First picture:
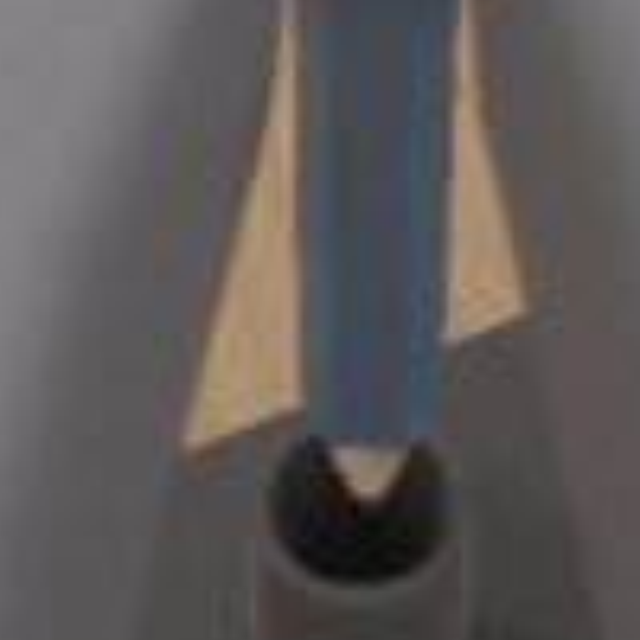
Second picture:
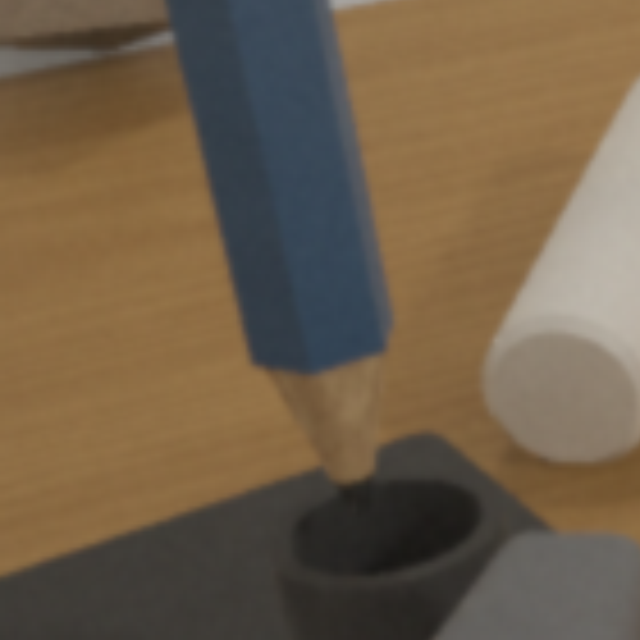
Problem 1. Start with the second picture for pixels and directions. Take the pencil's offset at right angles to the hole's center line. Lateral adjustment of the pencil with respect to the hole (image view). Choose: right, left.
Right

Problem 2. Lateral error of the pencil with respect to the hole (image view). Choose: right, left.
Left

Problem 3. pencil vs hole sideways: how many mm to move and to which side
1.5 mm, right
